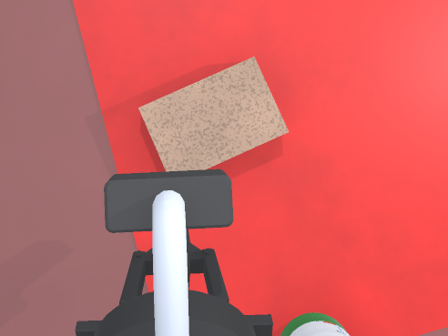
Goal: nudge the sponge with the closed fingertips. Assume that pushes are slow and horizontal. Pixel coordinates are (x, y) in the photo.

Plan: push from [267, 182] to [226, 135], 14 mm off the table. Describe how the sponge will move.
It slides along with almost no turn.
